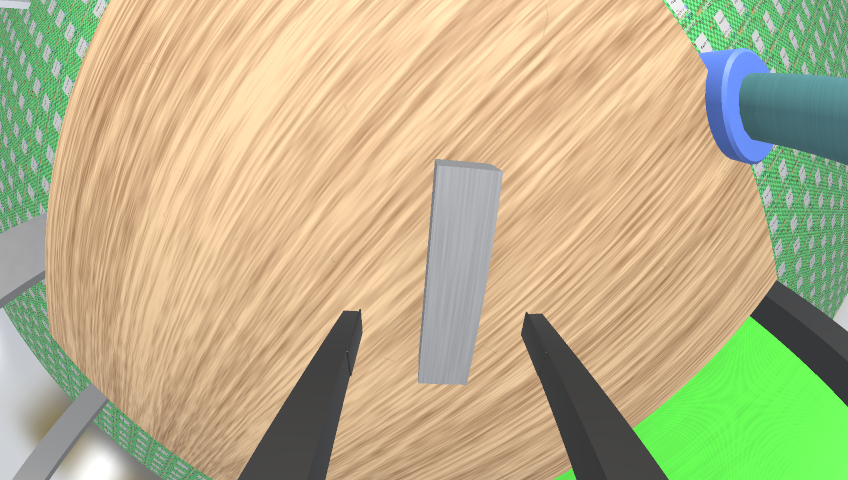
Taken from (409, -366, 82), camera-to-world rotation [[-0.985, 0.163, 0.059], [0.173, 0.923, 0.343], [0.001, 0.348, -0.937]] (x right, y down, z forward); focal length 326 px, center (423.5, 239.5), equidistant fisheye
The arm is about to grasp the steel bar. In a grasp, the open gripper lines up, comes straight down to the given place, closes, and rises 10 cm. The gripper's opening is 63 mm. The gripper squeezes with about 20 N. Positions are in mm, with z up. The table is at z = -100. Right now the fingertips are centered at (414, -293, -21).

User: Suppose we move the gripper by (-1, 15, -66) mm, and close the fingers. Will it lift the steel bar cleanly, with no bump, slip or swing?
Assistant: Yes.

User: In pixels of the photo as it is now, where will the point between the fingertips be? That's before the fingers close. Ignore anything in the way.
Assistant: (443, 278)

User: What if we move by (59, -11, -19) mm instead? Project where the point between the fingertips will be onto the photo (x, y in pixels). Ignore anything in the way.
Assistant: (307, 295)

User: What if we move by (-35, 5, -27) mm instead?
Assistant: (516, 286)

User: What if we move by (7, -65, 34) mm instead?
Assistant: (374, 171)

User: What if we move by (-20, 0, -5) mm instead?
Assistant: (493, 308)

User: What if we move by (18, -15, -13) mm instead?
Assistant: (391, 282)

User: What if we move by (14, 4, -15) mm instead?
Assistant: (411, 317)

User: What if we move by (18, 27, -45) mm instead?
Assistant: (413, 321)
